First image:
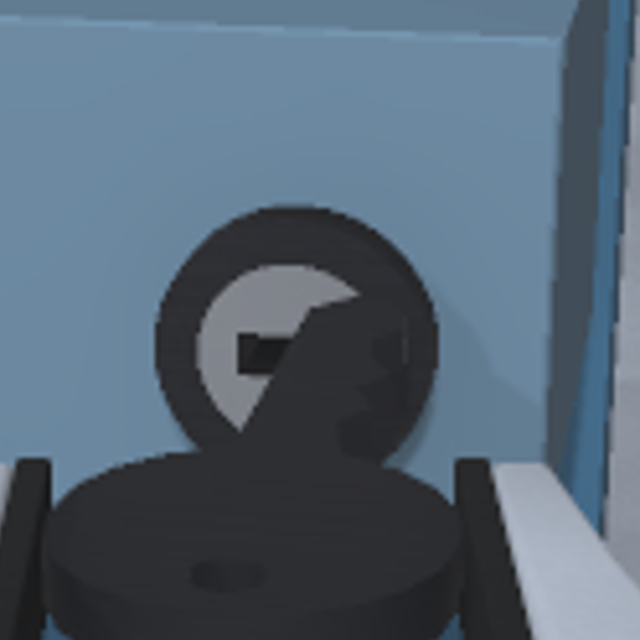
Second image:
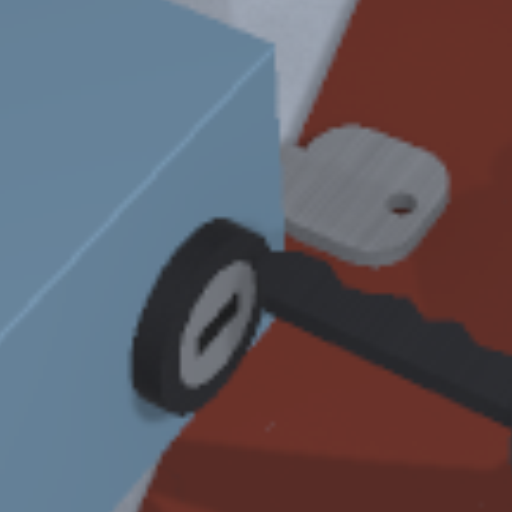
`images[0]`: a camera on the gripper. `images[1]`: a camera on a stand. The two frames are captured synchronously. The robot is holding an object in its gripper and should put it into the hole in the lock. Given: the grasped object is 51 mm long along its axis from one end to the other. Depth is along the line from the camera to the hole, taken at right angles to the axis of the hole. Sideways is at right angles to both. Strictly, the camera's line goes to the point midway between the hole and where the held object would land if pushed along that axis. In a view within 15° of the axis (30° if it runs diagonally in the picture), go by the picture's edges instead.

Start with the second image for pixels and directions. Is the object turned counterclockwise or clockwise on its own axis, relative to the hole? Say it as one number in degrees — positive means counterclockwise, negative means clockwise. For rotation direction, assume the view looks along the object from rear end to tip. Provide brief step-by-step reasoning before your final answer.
Across its tip, its midline runs from (253, 275) to (265, 261)
Matched to the hole, that would run from (253, 275) to (265, 261)
So it's rolled about 0°
=> 0
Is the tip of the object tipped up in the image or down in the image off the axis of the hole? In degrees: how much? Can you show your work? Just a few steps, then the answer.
Tip at (259, 268)
20 mm back along its center line: (438, 351)
If it were straight, that would be at (438, 351)
The difference has a component of 0.0 px up in the image
At about 10.81 px/mm, that's 0.0 / 10.81 = 0.0 mm
Its rear end leans asin(0.0 / 20) = 0° that way
=> 0°
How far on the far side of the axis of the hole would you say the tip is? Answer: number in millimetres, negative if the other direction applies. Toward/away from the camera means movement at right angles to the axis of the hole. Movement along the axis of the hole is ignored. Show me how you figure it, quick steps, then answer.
The second image: tip at (259, 268), hole at (217, 324)
The first image: tip at (368, 316), hole at (291, 357)
Let g be the gap along the axis, d the offset away from the second image's camera, and s the offset downward in the second image
s ≈ -6.6 mm
In the second image it looks 1.4 mm out along the axis: 0.92 g + 0.4 d + 0.01 s = 1.4
In the first image it looks 3.2 mm across the axis (right is positive): 0.89 d - 0.46 s = 3.2
Solving: g = 1.5 mm, d = 0.2 mm
=> 0.2
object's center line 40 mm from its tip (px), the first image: (252, 557)
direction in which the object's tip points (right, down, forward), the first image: [0.19, -0.37, 0.91]
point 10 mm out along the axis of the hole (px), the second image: (304, 366)
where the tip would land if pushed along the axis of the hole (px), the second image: (247, 262)
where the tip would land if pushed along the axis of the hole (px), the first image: (372, 310)
